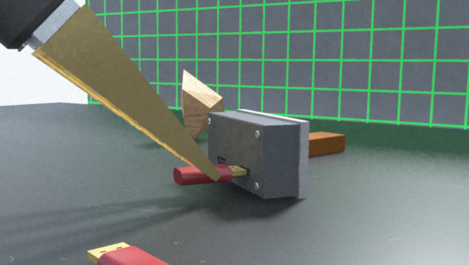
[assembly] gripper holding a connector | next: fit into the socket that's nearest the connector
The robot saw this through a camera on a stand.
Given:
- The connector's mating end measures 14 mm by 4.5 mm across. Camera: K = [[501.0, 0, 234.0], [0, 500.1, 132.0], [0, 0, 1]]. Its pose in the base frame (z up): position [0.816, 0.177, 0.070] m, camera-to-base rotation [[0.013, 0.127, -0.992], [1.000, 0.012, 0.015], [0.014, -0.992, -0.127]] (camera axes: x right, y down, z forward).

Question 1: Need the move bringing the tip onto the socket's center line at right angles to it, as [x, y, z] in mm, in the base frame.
[0.1, 0.0, -0.1]
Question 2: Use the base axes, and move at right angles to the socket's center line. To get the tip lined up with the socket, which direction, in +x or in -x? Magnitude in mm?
0.1 mm +x
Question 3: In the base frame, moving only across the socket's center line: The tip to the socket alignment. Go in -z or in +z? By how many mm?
0.1 mm -z
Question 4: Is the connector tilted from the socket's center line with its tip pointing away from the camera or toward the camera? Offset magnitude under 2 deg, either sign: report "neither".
neither
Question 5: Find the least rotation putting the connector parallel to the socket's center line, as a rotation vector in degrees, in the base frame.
[0, 0, 0]
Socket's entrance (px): [244, 171]
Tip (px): [241, 171]
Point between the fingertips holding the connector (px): [210, 173]
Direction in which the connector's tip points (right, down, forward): [0.91, -0.04, 0.41]
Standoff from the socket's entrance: 1.9 mm
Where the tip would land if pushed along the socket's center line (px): [244, 171]
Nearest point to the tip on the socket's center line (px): [241, 171]
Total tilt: 0 deg
